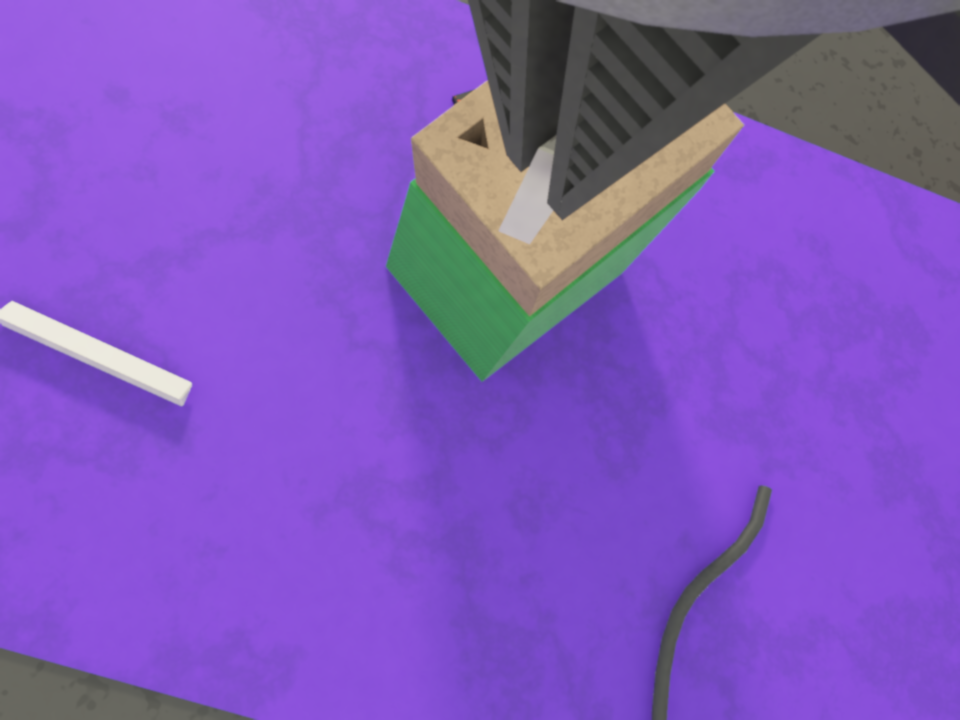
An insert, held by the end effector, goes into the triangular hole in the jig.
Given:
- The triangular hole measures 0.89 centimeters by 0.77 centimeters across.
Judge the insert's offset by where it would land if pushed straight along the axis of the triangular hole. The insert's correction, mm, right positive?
-14 mm
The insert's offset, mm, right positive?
14 mm
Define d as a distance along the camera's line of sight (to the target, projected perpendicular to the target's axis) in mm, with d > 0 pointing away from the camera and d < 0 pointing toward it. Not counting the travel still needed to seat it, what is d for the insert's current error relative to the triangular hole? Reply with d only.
-26
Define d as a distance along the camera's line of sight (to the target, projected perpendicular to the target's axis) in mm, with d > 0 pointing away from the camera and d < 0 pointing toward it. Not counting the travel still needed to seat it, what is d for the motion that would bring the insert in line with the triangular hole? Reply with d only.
26
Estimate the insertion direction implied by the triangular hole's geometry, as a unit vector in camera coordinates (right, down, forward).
[-0.03, 0.17, 0.99]
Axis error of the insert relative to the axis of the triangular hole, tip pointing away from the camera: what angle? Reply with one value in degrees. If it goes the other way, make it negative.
5
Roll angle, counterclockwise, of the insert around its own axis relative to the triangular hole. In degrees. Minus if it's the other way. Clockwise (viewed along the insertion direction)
-1
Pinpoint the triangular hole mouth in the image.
[476, 134]
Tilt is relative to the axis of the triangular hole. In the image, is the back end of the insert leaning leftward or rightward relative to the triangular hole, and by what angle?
Rightward, 4°
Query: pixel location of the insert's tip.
[517, 229]
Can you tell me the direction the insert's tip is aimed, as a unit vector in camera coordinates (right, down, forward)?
[-0.09, 0.08, 0.99]
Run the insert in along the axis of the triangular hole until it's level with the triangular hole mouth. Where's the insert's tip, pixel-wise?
[515, 237]
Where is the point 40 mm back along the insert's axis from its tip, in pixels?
[544, 182]
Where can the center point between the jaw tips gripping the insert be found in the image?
[564, 165]
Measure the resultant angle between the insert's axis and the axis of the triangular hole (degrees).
6°
